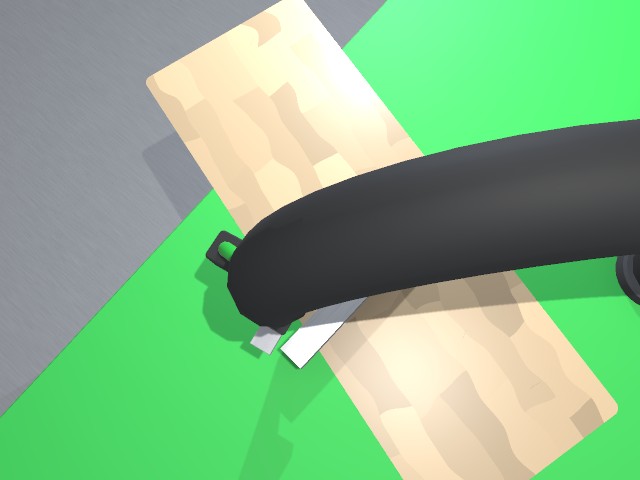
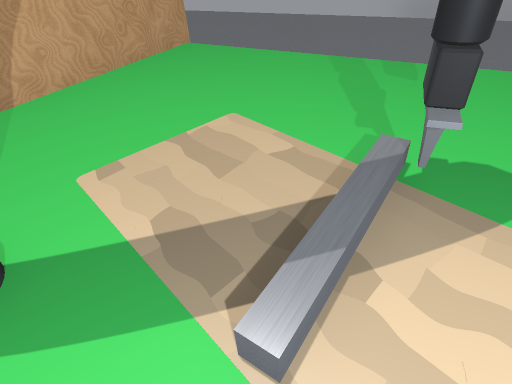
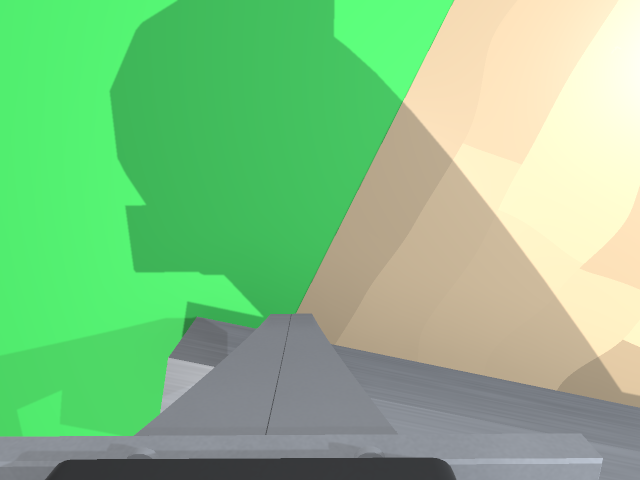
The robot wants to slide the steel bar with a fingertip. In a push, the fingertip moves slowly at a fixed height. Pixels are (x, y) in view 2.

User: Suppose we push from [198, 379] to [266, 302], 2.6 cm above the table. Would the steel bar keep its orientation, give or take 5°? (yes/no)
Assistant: yes
